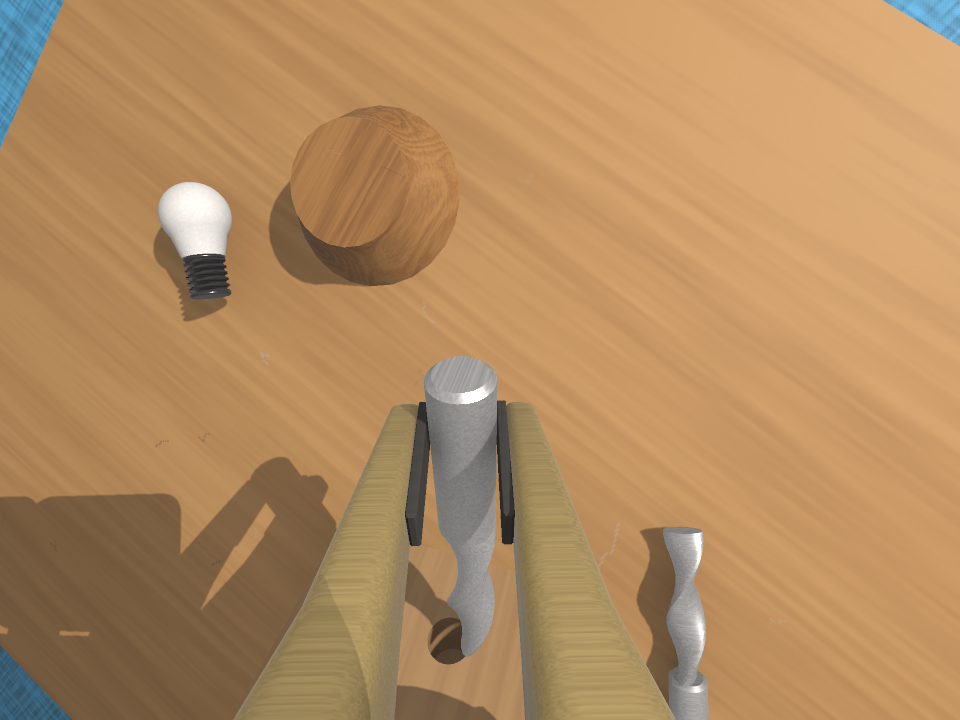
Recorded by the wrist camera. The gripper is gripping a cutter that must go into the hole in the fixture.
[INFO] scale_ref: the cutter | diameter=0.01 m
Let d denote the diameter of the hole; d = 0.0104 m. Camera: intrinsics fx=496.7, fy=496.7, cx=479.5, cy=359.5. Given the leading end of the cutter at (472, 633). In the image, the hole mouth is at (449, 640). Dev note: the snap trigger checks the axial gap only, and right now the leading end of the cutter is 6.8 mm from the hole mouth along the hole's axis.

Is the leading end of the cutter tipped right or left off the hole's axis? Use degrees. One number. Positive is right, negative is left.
+1
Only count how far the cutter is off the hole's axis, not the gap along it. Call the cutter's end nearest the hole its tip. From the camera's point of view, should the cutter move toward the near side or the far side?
Toward the far side.
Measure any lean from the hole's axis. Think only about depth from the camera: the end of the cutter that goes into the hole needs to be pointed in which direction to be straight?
Away from the camera
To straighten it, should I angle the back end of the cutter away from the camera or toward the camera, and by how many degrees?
Toward the camera, 2 degrees
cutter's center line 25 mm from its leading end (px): (469, 574)
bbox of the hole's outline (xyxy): [427, 617, 471, 664]
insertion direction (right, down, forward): [-0.01, 0.77, 0.63]
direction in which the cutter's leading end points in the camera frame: [0.01, 0.80, 0.60]
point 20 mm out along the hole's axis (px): (446, 600)
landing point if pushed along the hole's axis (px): (472, 646)
